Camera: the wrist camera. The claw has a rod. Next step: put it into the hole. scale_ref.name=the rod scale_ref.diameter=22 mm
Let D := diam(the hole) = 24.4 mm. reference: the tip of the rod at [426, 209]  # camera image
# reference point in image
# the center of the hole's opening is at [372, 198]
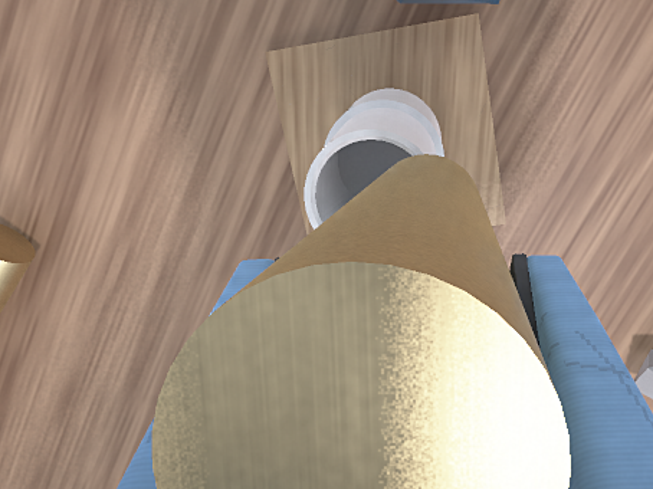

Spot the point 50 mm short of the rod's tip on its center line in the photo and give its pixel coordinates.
[414, 256]
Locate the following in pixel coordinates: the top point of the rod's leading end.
[427, 154]
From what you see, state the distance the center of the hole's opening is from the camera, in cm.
15.1 cm
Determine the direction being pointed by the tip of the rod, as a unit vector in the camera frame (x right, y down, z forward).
[0.05, -0.23, 0.97]
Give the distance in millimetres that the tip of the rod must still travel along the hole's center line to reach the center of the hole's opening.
Can't tell exactly when looking along the axis: about 0 to 10 mm. A look from the side would settle it.
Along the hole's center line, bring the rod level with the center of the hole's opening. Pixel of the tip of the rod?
[426, 201]
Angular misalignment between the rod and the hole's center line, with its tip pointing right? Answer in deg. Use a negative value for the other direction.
2
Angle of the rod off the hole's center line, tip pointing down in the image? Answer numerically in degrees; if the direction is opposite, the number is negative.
6
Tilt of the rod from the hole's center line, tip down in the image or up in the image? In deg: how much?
down, 6 degrees
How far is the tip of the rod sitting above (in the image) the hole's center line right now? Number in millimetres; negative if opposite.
-1
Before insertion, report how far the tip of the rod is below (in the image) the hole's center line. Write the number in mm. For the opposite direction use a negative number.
1
